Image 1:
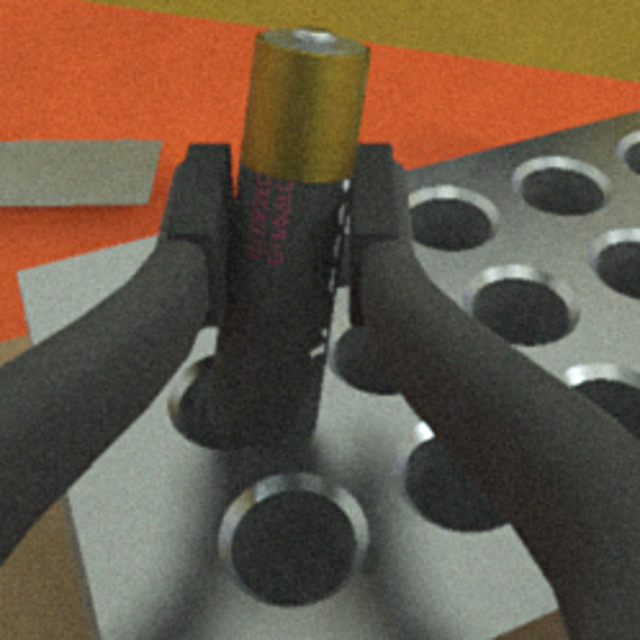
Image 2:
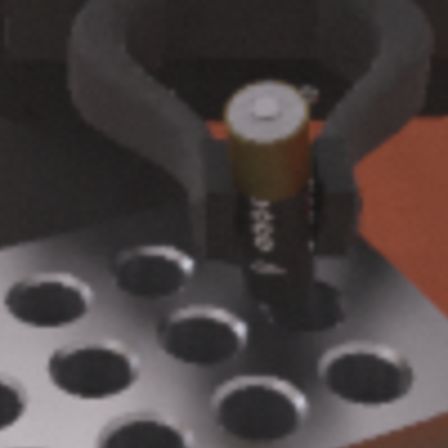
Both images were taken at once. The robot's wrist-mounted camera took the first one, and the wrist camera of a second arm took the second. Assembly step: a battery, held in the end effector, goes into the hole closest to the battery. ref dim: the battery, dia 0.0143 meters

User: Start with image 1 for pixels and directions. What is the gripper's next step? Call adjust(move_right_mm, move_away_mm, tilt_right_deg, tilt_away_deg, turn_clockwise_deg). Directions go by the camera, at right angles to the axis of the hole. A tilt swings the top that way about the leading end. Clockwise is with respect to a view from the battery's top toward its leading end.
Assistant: adjust(-3.6, 6.1, -10, -16, 0)
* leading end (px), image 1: [261, 418]
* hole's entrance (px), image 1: [232, 397]
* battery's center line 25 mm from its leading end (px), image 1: [287, 234]
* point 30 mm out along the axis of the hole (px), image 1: [221, 217]
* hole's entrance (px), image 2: [303, 304]
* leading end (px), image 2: [279, 278]
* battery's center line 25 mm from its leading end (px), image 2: [273, 201]
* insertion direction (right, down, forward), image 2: [0.02, 0.78, 0.63]
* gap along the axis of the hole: 2 mm
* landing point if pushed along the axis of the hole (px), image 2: [278, 287]
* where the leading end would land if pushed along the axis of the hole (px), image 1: [262, 431]
